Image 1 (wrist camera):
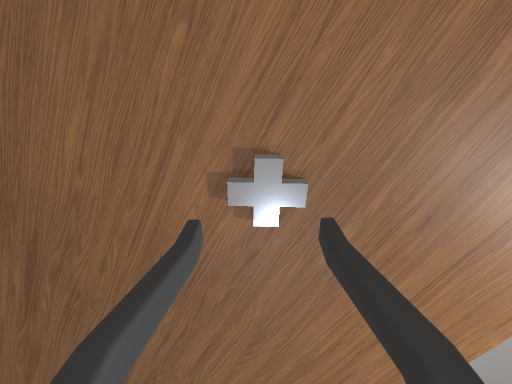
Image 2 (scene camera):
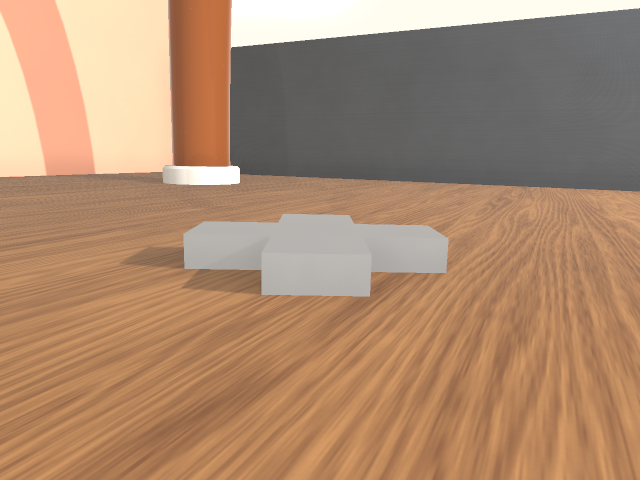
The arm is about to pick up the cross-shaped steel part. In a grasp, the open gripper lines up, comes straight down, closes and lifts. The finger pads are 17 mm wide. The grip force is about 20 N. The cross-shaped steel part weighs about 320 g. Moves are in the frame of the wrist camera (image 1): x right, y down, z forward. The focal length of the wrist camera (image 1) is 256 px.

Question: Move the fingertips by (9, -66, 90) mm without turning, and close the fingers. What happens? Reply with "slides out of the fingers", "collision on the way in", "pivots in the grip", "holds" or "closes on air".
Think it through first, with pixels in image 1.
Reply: Open fingertips: (231, 147) and (305, 145)
Their height above the table: 9 mm
Way in: clear.
Between the pads: nothing. They close 2 mm to the side of it.
Answer: closes on air
